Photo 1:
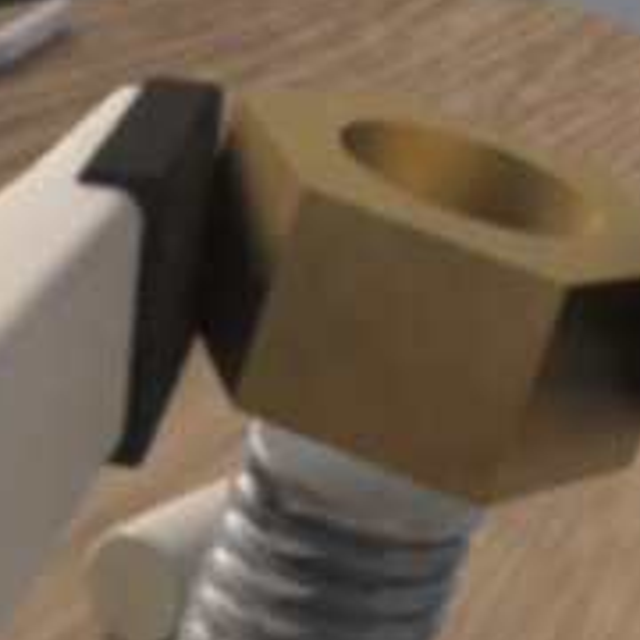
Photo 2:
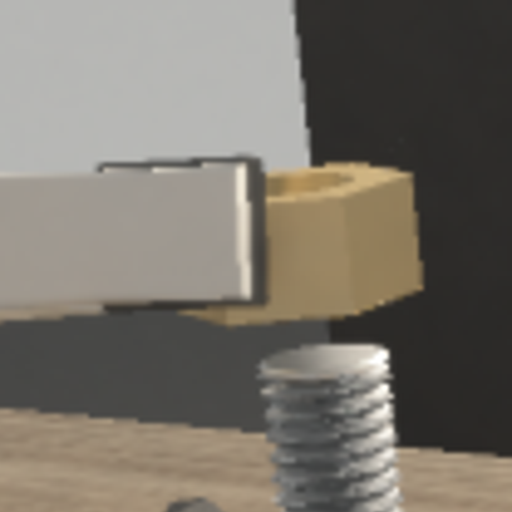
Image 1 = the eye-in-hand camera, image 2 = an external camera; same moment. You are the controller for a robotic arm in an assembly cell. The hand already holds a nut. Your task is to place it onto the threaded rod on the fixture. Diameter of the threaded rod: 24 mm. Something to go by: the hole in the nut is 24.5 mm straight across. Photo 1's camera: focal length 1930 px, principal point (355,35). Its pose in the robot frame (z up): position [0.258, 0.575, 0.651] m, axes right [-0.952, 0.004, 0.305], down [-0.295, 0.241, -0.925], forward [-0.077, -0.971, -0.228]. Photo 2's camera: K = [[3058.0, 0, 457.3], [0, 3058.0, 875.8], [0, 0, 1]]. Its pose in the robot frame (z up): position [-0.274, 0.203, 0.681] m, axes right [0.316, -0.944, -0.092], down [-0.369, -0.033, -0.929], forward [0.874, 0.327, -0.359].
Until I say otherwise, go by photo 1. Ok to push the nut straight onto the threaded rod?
Not yet. Move the nut 3.7 mm further from the camera. Then guide it straight on.
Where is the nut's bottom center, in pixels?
(399,379)
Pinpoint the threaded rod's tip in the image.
(368,459)
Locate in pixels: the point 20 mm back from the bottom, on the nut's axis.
(469,180)
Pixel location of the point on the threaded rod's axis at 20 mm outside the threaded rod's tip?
(435,269)
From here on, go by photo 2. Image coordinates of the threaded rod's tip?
(322,356)
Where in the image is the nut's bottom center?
(298,300)
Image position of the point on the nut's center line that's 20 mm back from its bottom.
(285,187)
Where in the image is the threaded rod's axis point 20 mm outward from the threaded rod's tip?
(310,244)
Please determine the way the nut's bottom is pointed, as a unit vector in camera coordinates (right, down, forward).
[0.09, 0.93, 0.36]
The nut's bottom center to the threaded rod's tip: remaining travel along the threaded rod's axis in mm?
10.1 mm
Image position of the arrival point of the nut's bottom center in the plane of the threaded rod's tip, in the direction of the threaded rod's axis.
(304,356)
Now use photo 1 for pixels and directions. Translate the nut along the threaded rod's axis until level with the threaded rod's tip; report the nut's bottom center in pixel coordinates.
(364,476)
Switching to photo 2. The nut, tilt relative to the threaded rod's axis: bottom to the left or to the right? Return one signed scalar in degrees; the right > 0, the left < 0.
0.0
